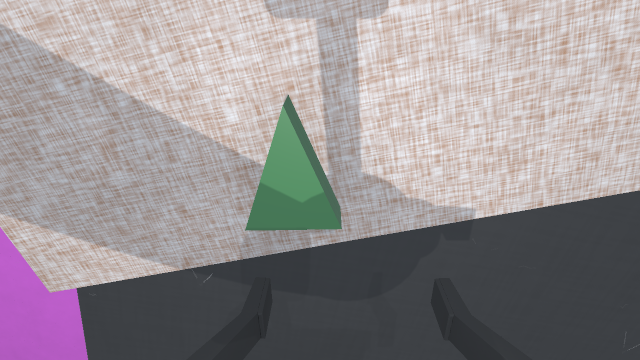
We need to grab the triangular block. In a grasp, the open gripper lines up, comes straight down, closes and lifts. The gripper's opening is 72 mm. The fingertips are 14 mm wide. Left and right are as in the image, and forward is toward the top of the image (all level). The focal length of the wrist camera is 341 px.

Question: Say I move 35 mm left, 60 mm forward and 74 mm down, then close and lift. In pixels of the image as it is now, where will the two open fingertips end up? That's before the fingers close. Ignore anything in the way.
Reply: [222, 115] and [348, 114]

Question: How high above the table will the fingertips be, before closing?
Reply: 9 mm

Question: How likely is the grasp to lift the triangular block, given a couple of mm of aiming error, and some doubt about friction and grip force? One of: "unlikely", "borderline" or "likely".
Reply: likely

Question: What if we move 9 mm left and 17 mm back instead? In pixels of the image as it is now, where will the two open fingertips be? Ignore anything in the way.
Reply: [254, 317] and [407, 318]

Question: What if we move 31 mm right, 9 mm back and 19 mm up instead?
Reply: [340, 340] and [518, 342]
